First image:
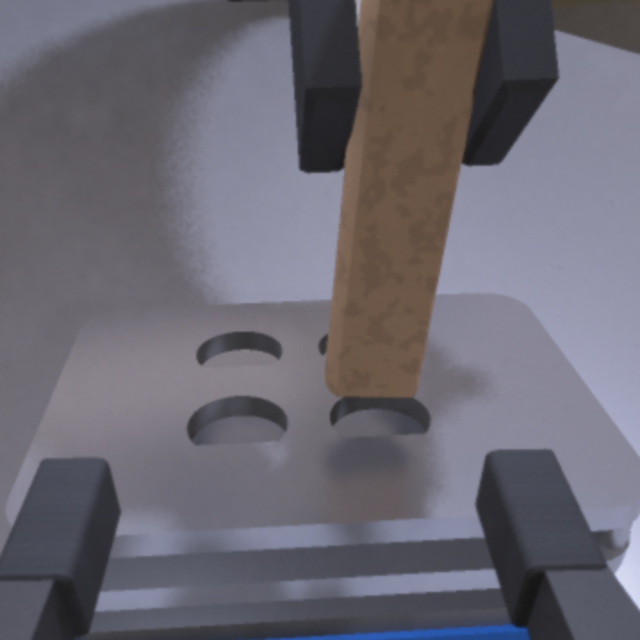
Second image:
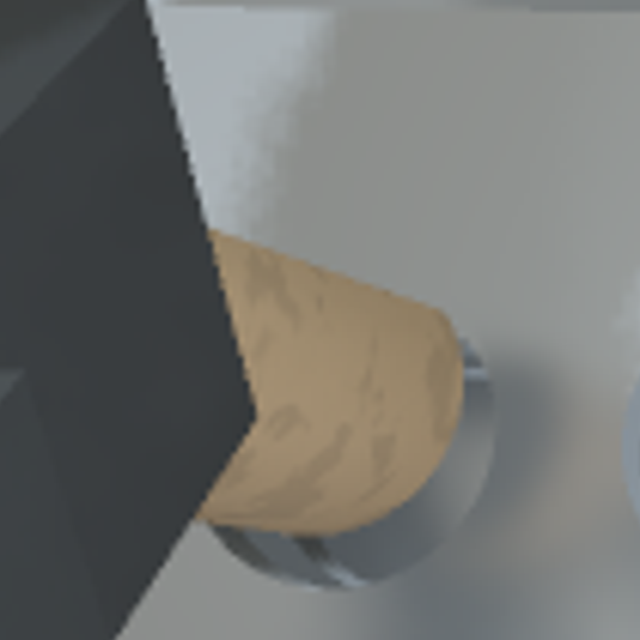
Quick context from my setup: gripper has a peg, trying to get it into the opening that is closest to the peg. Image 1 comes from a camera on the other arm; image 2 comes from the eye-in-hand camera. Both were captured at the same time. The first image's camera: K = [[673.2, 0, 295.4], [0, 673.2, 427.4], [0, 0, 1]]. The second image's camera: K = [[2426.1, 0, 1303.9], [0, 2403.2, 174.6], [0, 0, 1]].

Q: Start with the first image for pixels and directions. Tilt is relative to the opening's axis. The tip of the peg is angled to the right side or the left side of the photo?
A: It is angled to the left side.

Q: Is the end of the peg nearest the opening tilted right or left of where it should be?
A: left

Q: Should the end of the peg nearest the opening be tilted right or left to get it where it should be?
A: right

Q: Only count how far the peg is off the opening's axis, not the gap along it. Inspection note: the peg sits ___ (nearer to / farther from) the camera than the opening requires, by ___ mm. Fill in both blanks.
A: Nearer to, 2.3 mm

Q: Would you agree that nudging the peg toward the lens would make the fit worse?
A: Yes

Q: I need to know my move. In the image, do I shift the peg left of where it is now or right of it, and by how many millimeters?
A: Right of it, 2.4 mm

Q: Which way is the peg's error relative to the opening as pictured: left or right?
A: Left

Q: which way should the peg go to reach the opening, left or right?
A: right
